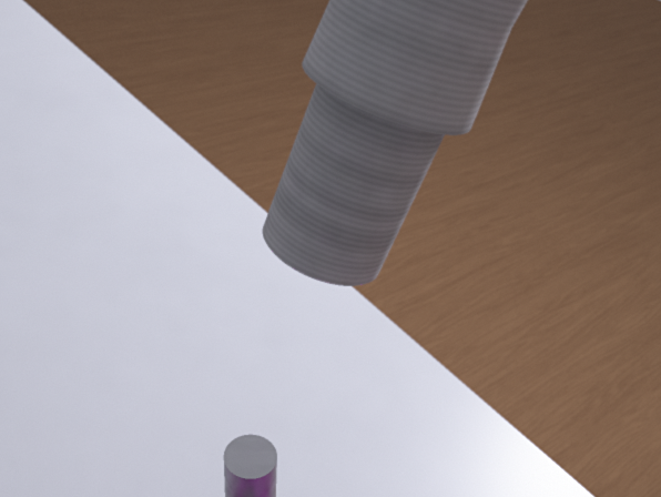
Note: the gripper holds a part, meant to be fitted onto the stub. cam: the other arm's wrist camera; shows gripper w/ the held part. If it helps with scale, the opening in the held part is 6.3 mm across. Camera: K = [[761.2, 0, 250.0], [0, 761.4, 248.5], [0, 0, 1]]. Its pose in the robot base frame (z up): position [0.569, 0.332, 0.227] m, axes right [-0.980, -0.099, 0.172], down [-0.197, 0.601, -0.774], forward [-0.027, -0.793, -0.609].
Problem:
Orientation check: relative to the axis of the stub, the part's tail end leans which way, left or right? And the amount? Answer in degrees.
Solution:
Right, 17°
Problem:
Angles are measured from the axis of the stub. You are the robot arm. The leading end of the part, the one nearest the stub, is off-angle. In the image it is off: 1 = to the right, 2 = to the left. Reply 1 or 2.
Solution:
2
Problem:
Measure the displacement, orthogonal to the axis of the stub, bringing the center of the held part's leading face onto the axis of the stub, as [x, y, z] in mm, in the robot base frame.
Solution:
[6.0, 3.2, -1.1]
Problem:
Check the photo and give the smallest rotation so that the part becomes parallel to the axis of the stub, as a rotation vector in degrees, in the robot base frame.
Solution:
[-9, 17, 1]
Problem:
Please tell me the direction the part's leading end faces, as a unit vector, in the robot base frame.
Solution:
[0.12, 0.15, -0.98]
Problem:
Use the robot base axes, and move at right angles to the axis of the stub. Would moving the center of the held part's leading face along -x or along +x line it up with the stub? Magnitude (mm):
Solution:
+x, 6.0 mm
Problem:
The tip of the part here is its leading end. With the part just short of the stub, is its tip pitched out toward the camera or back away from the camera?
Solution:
Out toward the camera
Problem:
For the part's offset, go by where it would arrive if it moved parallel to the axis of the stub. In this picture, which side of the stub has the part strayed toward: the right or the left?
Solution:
It has strayed toward the right.
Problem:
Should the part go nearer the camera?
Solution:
Yes
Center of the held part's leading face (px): (319, 251)
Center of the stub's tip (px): (250, 456)
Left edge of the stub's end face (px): (223, 454)
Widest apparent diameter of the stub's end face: 53 px
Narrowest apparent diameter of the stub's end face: 44 px
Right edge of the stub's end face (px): (277, 457)
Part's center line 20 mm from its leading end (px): (407, 45)
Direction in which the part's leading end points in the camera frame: [-0.31, 0.82, 0.48]
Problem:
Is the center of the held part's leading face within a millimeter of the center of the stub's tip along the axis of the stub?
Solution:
No
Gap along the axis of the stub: 26.9 mm
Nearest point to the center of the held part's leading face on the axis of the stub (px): (250, 268)
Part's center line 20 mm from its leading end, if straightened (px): (334, 44)
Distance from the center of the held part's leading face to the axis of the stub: 6.9 mm
